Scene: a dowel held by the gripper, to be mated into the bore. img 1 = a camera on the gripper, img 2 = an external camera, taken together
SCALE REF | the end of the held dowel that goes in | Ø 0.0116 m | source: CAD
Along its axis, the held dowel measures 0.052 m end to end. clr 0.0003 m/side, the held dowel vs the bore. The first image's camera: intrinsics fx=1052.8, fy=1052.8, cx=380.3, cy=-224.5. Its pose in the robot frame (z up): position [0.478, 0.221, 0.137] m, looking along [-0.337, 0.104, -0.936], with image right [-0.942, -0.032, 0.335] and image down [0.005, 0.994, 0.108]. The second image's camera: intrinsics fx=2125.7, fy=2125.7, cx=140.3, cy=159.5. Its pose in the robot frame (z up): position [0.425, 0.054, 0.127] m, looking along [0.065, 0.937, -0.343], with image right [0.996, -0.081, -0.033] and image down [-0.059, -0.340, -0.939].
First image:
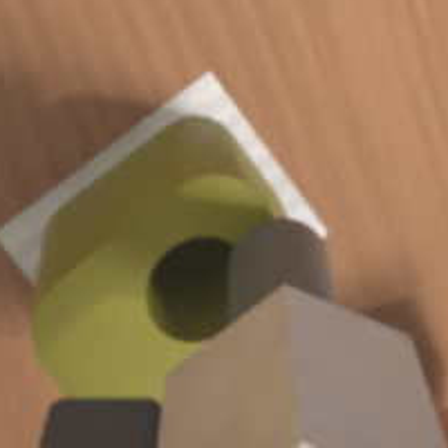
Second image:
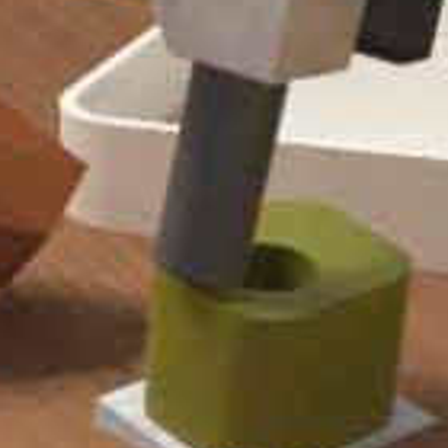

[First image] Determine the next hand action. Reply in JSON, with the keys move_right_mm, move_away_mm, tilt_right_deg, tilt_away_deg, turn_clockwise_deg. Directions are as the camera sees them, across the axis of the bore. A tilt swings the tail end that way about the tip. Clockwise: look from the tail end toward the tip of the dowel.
{"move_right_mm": -9.1, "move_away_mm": -0.4, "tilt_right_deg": 7, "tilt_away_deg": 2, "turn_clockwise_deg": 0}

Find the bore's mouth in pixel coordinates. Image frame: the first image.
[199, 289]

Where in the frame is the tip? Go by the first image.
[279, 268]

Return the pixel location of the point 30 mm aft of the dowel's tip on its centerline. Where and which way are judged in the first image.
[295, 426]

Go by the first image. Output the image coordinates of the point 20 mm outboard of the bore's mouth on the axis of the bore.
[219, 386]

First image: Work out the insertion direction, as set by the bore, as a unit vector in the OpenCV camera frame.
[-0.26, 0.01, 0.97]

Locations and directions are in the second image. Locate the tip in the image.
[200, 262]

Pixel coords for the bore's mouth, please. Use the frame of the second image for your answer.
[268, 267]

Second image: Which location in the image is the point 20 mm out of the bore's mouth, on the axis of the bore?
[282, 120]

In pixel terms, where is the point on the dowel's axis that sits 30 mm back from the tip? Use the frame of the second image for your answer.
[249, 36]

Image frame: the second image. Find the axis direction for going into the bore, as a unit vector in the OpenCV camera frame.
[-0.06, 0.89, 0.44]

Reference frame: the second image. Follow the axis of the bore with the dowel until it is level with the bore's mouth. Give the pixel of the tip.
[199, 275]

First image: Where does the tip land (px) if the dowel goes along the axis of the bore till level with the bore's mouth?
[276, 261]

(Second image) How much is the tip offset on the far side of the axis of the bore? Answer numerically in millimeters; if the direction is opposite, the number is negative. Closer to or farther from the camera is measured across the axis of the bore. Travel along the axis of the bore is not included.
-3.5
